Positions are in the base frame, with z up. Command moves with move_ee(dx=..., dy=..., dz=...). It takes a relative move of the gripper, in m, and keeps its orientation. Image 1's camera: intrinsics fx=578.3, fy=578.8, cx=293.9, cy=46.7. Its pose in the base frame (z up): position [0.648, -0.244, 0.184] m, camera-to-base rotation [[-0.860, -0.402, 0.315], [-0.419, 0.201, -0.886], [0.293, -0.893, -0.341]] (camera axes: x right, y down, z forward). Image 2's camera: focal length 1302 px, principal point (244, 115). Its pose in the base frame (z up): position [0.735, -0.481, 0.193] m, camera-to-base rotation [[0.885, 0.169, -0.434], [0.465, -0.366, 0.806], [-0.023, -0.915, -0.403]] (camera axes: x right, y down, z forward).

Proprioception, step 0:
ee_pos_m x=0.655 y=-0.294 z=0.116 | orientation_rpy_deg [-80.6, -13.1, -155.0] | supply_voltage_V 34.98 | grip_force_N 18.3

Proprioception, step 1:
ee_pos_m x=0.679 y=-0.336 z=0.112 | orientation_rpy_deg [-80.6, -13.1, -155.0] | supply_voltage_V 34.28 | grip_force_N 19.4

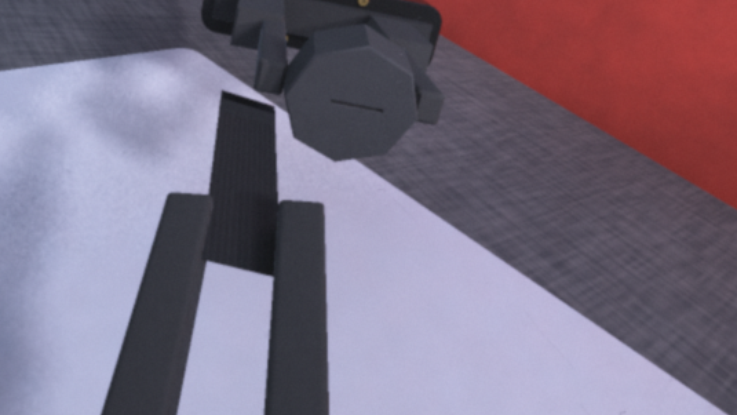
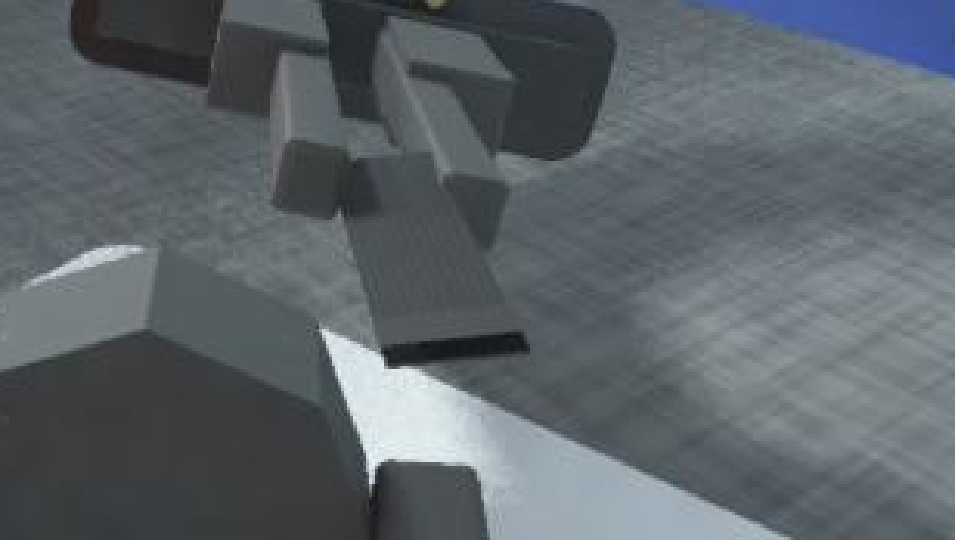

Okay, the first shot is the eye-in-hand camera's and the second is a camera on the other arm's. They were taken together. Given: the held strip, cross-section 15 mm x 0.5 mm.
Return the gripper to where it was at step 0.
move_ee(dx=-0.024, dy=0.042, dz=0.004)

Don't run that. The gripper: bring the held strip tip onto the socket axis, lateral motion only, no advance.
move_ee(dx=-0.028, dy=-0.014, dz=0.000)
